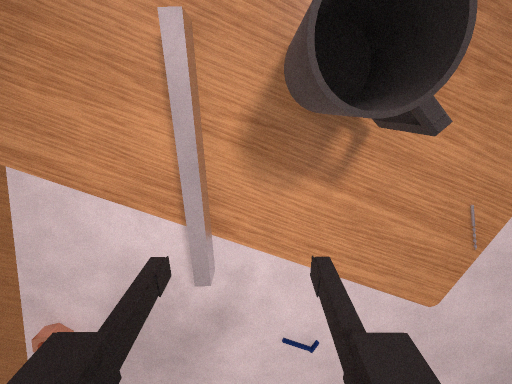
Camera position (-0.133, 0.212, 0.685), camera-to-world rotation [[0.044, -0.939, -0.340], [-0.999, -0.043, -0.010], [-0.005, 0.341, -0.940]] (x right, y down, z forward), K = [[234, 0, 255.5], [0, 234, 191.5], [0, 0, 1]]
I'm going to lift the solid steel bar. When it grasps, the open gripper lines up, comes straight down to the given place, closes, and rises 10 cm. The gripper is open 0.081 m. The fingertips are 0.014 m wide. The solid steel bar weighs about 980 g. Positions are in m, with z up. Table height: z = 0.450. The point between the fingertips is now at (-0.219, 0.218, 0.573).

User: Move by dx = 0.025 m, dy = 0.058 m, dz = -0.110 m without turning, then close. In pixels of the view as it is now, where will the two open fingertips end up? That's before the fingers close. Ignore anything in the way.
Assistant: (148, 170) and (231, 170)

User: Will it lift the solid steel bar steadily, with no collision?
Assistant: Yes.

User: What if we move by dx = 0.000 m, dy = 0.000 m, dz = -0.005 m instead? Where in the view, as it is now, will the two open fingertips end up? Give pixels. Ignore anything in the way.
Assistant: (173, 260) and (308, 260)

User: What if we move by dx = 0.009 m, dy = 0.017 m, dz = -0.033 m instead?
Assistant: (161, 224) and (277, 224)

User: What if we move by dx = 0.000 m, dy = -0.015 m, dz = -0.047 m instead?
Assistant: (211, 227) and (317, 227)

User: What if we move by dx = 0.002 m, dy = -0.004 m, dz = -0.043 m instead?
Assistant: (195, 227) and (303, 227)

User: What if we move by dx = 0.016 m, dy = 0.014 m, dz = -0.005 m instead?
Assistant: (146, 235) and (288, 235)

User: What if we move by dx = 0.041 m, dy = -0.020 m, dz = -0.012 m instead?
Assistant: (207, 194) and (351, 194)

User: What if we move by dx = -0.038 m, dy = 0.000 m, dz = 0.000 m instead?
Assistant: (175, 315) and (303, 315)

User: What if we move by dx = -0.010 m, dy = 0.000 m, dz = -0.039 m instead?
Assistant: (189, 244) and (297, 244)
